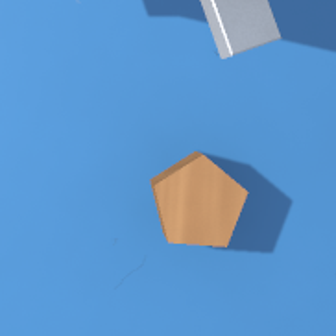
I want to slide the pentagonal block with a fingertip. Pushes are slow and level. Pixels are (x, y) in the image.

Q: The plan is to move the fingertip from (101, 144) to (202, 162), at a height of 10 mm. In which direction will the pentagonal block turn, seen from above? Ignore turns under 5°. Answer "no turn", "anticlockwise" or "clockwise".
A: clockwise
